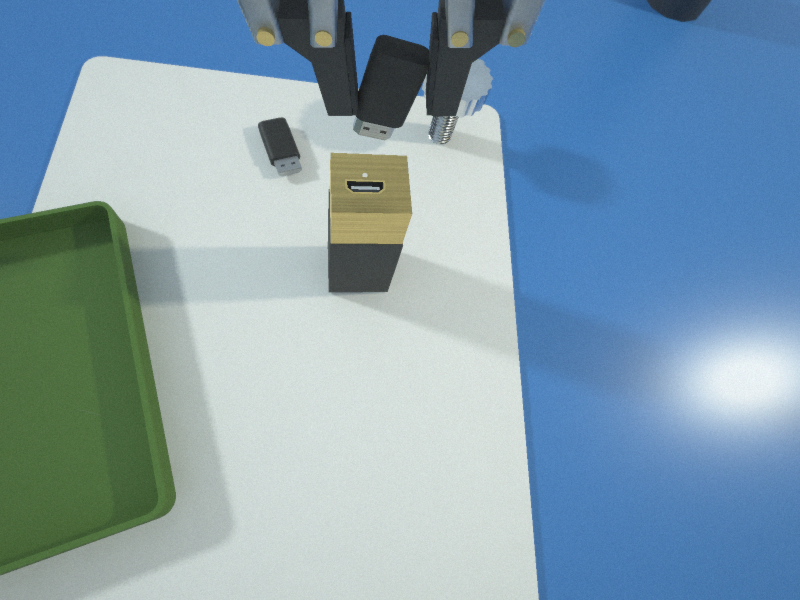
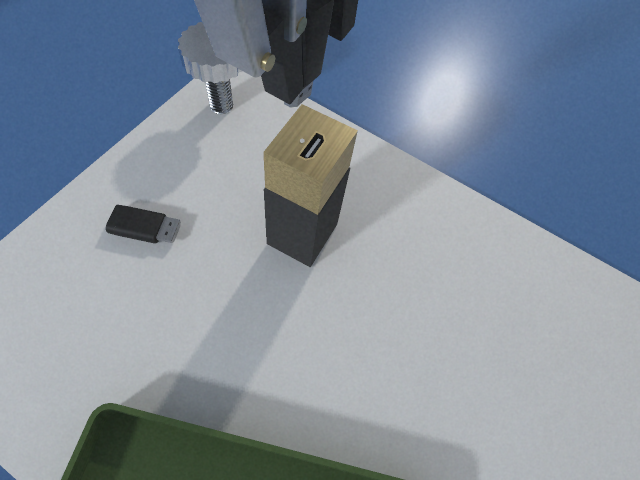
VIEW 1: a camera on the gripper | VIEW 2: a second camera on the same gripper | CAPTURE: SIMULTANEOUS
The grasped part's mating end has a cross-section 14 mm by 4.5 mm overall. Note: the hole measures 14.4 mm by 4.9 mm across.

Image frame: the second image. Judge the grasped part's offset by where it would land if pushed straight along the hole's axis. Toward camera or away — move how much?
4.5 mm toward the camera.
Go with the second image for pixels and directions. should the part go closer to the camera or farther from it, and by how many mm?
closer to the camera, 4.5 mm
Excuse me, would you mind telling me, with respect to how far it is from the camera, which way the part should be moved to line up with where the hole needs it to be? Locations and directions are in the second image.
Nearer the camera
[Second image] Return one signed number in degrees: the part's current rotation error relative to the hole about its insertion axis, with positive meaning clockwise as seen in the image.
3
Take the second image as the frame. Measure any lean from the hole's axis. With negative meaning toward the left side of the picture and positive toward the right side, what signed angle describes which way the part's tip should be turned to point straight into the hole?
+4°
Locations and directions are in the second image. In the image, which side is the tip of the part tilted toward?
Left
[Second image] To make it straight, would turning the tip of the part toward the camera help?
No
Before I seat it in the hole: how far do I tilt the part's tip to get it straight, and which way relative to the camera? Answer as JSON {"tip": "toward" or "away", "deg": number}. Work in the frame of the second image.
{"tip": "away", "deg": 9}
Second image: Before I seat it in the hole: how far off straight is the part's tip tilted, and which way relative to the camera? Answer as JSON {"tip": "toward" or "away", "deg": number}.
{"tip": "toward", "deg": 9}
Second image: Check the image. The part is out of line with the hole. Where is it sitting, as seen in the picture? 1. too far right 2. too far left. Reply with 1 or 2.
2
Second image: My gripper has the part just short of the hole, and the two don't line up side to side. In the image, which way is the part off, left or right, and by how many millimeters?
Left, 7.1 mm
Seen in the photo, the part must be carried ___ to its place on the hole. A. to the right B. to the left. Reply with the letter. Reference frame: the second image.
A
